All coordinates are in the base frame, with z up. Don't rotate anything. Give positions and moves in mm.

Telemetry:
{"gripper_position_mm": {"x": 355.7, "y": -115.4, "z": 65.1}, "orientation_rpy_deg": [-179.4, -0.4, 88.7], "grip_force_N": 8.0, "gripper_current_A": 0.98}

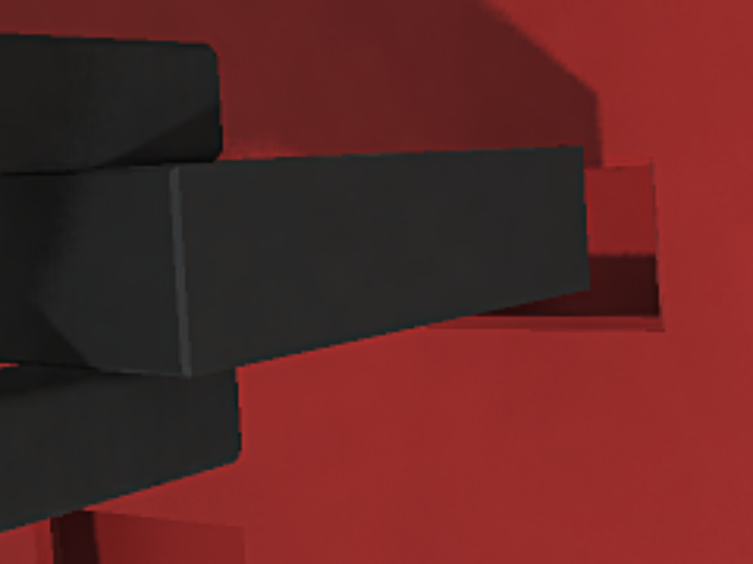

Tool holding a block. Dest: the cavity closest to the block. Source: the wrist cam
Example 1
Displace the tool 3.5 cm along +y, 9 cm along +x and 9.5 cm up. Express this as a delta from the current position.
{"x": 90.0, "y": 35.0, "z": 95.0}

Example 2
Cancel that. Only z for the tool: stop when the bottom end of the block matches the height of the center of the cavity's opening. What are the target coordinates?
{"x": 355.7, "y": -115.4, "z": 52.9}
